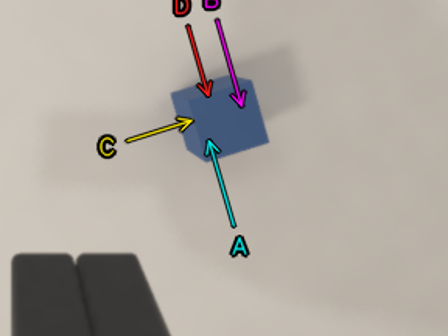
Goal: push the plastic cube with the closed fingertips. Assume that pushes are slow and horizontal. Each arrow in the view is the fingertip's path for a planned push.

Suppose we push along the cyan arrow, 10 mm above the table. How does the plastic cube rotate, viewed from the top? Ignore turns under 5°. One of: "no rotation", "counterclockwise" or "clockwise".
clockwise
